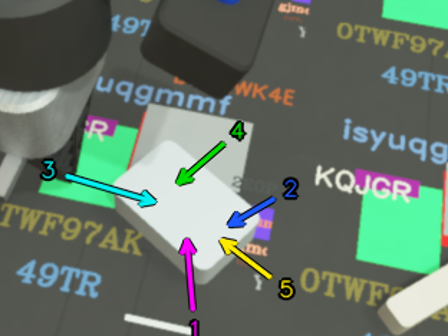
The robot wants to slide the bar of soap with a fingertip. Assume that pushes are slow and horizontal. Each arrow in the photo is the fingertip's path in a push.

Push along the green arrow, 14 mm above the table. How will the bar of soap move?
It slides, and turns counterclockwise by about 20° (seen from above).
